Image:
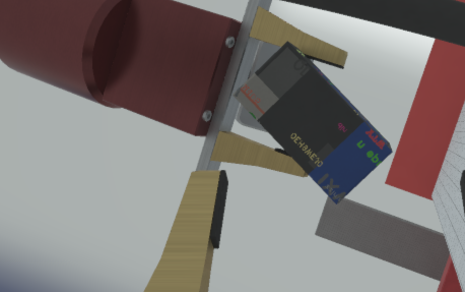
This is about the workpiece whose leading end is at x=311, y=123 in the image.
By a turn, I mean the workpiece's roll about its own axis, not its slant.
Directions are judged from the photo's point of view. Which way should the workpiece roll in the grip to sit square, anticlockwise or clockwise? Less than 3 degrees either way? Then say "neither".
Anticlockwise
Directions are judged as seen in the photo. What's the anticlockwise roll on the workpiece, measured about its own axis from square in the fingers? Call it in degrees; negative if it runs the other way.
-28
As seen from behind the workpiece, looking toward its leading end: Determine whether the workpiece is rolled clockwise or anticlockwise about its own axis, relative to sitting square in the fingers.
Anticlockwise
